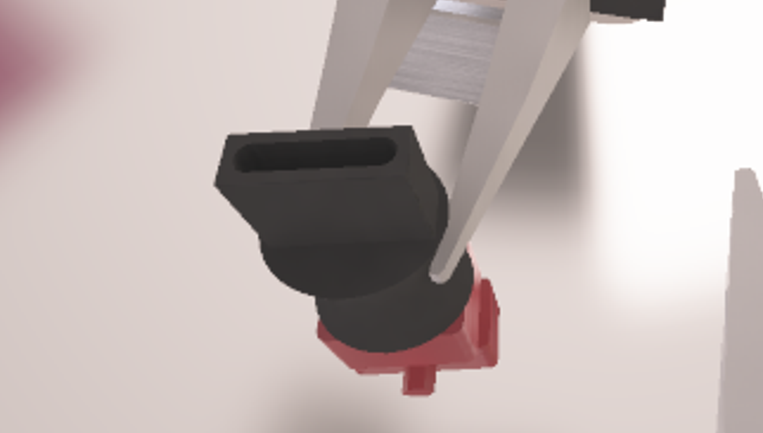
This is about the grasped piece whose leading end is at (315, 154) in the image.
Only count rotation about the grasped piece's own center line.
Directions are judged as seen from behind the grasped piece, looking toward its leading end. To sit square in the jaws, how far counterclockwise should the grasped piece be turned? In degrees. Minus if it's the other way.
+14

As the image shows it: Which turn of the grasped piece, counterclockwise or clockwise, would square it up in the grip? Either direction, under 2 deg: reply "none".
clockwise

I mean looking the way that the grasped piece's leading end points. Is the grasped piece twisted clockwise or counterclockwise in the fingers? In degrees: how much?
clockwise, 14 deg
